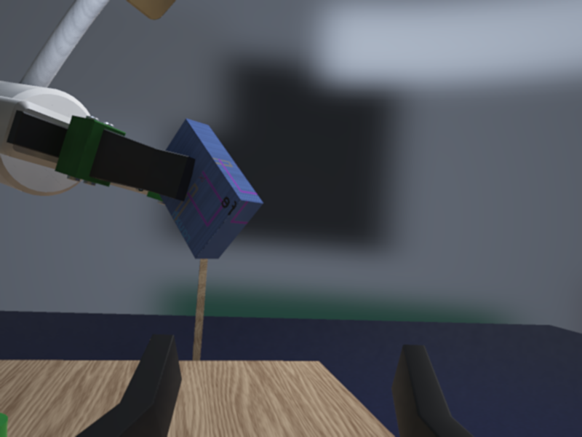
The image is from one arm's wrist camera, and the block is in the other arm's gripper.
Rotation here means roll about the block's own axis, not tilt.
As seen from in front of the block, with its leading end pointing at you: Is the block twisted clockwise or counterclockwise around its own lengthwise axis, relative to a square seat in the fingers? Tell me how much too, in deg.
9 deg counterclockwise

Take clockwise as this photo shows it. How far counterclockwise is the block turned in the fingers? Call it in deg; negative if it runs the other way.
+9

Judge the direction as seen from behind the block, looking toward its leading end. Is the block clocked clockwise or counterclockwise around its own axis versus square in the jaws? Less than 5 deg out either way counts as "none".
Clockwise
